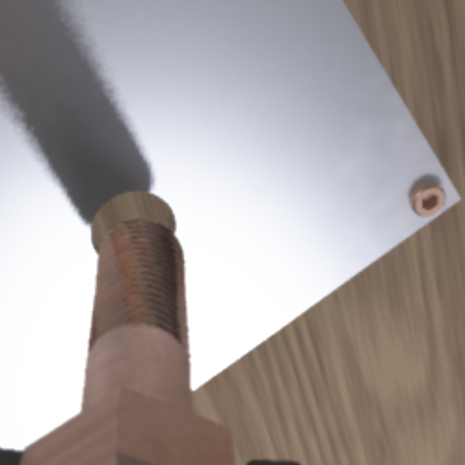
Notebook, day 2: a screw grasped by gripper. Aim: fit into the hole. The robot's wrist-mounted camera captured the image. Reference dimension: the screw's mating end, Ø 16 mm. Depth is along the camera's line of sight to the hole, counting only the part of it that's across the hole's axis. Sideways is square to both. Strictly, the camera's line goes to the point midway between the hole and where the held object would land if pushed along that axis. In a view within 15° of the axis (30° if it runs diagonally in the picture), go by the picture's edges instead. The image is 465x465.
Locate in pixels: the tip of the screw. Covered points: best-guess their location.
(141, 258)
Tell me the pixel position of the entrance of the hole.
(133, 231)
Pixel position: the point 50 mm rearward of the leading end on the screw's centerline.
(137, 393)
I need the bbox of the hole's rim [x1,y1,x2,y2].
[90, 191, 176, 269]
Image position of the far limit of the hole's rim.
(148, 265)
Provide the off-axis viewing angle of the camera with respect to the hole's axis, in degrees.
31°
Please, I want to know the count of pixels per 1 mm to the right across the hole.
5.4
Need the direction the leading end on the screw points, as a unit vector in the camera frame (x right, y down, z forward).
[0.01, -0.48, 0.88]
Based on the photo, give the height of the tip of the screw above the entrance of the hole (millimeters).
8.8 mm
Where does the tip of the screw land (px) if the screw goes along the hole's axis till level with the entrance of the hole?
(131, 234)
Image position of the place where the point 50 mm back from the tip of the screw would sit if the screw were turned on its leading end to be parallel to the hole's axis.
(217, 429)
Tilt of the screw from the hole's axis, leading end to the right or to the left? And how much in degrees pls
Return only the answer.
Right, 9°
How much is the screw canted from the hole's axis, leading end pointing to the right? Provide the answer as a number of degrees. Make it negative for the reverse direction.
9
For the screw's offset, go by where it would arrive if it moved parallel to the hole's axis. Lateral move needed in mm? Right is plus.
0.7 mm
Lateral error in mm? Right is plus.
-0.7 mm
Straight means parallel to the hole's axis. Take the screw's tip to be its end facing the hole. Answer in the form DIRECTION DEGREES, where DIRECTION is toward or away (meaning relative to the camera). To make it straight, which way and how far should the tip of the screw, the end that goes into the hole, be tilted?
toward 12
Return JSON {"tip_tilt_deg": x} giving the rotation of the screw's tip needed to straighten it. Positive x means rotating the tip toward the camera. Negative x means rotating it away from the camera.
{"tip_tilt_deg": 12}
